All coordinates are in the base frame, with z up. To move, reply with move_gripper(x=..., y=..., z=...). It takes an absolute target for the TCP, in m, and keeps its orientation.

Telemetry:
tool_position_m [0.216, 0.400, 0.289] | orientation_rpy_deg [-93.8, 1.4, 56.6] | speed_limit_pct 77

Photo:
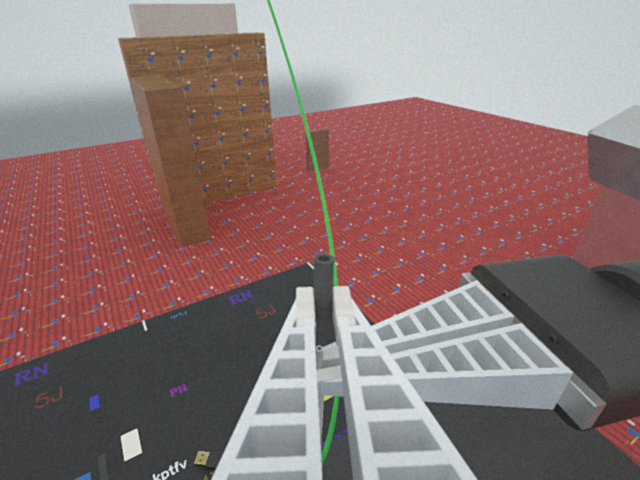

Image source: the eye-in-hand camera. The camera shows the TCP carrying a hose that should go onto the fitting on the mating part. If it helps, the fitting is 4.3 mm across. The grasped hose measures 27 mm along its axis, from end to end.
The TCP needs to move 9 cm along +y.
move_gripper(x=0.216, y=0.490, z=0.289)
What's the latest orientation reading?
[-93.8, 1.4, 56.6]
